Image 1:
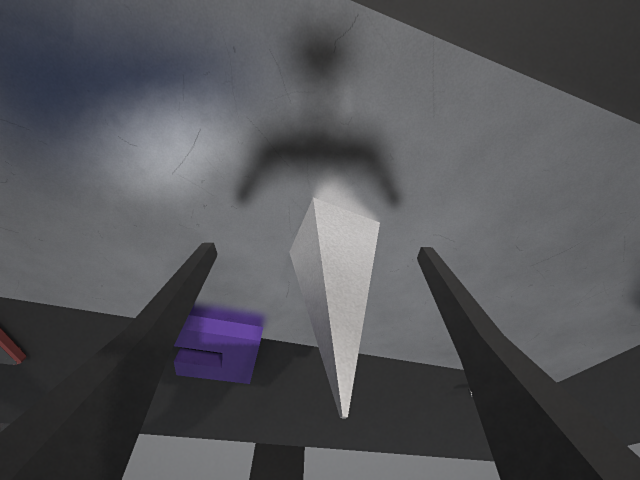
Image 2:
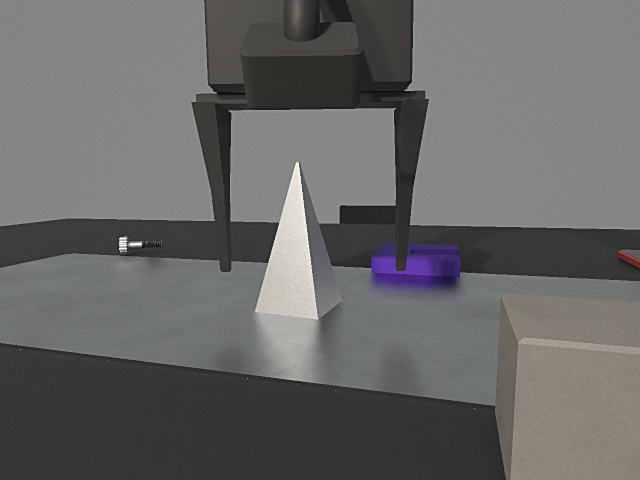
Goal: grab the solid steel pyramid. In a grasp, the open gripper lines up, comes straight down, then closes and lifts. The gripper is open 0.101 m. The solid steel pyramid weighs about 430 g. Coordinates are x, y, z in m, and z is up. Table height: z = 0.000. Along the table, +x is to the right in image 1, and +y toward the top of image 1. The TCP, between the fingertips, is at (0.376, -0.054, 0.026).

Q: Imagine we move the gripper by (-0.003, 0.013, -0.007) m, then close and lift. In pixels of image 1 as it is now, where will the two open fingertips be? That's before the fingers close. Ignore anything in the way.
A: (206, 219) and (413, 223)

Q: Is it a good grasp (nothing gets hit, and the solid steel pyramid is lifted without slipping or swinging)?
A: No.

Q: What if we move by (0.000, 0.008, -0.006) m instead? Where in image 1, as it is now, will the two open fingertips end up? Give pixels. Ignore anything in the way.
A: (216, 227) and (418, 231)

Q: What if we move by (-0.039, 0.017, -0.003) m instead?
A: (124, 214) and (342, 218)

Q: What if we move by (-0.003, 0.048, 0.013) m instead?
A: (150, 157) and (462, 164)

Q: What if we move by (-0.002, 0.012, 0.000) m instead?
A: (204, 228) and (420, 233)

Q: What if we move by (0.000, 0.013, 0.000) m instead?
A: (207, 225) and (426, 230)

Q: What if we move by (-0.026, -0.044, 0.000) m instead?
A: (192, 303) and (357, 306)
